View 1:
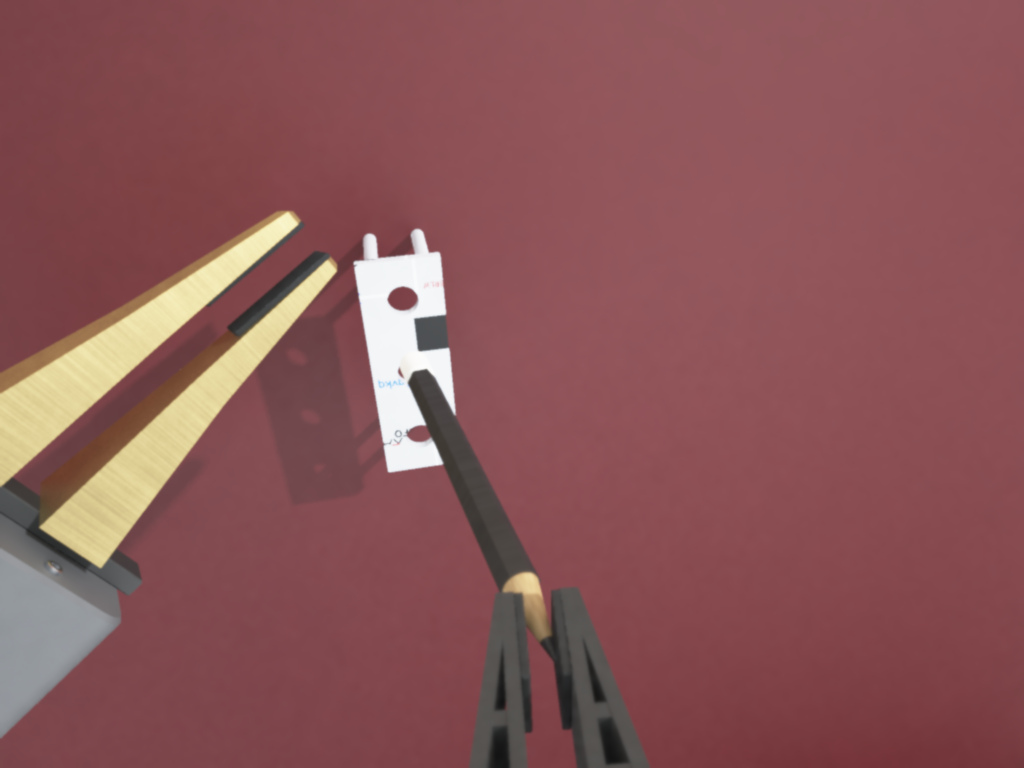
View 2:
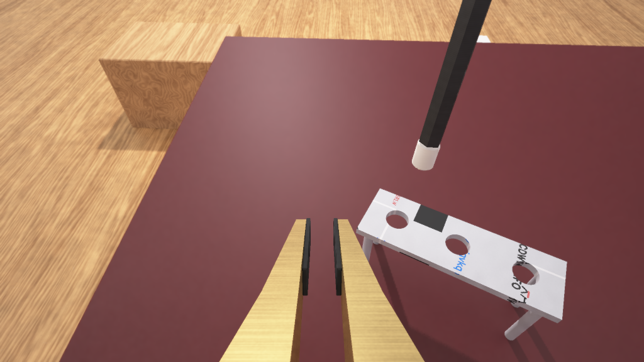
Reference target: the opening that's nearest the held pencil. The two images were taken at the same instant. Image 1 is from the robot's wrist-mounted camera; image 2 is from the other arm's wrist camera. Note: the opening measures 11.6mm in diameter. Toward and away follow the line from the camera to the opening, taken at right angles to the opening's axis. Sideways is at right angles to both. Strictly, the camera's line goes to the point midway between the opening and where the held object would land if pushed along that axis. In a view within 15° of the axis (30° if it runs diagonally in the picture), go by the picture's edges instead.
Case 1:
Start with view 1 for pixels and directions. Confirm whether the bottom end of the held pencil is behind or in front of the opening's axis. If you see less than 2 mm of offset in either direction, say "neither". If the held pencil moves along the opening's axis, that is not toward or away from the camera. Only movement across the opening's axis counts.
Behind

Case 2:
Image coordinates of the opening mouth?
[403, 300]

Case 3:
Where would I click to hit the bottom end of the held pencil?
[412, 362]

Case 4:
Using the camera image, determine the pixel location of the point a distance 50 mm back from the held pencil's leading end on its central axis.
[454, 449]

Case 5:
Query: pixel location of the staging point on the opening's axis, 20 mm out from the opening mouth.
[406, 324]

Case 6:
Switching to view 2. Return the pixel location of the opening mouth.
[397, 219]

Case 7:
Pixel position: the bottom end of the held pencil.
[421, 165]

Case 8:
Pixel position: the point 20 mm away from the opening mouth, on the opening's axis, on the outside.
[404, 193]

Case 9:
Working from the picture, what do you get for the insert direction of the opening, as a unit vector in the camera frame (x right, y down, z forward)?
[0.00, 0.67, 0.74]

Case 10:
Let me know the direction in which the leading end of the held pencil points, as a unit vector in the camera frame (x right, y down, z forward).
[-0.08, 0.76, 0.65]

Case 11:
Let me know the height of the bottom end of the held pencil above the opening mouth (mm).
40 mm

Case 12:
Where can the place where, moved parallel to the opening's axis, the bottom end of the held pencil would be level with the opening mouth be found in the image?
[404, 222]

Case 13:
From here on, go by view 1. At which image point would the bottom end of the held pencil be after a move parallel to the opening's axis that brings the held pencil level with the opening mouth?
[404, 310]

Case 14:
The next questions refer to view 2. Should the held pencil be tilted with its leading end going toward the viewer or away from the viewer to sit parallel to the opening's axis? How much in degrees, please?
Away, 8.2 deg

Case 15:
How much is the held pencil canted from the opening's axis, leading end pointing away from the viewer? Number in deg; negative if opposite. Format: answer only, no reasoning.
-8.2
